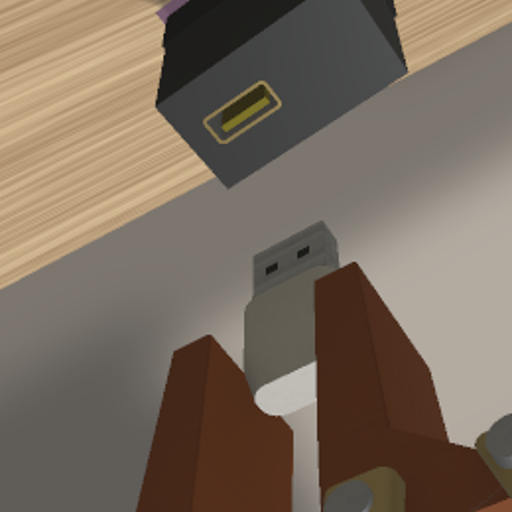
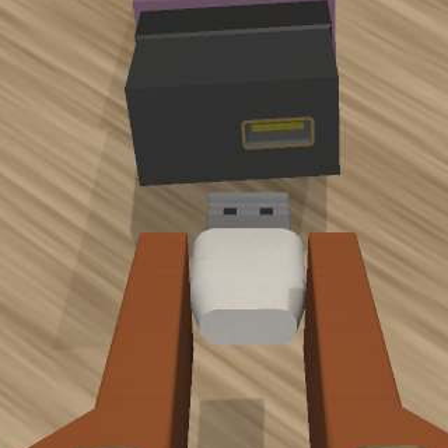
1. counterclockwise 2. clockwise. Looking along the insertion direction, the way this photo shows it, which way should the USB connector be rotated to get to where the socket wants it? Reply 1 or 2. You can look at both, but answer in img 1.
1

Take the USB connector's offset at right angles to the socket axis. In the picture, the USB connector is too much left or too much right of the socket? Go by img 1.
Too much right

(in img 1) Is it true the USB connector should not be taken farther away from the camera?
Yes

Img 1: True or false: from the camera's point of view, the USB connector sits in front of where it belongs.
False
